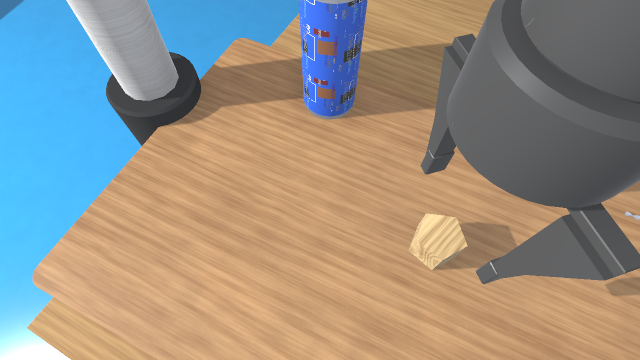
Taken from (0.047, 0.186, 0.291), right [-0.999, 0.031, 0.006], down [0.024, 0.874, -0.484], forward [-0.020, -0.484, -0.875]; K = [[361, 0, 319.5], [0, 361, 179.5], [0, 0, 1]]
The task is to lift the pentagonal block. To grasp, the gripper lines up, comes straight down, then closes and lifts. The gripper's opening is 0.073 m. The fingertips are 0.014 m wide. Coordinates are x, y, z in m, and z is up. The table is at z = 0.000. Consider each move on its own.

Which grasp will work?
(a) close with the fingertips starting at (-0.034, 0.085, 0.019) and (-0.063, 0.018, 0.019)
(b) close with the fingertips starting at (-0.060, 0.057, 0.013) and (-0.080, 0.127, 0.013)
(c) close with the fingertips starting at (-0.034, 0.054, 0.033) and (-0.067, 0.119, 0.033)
(b)

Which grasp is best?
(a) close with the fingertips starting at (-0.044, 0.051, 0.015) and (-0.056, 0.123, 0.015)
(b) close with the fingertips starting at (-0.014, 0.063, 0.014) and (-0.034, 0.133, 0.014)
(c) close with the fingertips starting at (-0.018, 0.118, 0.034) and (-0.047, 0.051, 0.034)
(a)

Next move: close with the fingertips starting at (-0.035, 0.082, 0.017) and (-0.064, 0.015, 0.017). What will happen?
A finger hits the pentagonal block on the way in.

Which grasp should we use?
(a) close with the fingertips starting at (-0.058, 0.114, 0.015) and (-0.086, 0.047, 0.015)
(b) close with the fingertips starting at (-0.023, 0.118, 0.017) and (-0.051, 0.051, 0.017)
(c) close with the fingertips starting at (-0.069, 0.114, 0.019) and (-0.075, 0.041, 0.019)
(b)

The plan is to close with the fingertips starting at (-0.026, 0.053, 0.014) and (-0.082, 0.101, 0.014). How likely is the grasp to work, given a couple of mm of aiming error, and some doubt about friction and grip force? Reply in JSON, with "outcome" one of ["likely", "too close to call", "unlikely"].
{"outcome": "too close to call"}
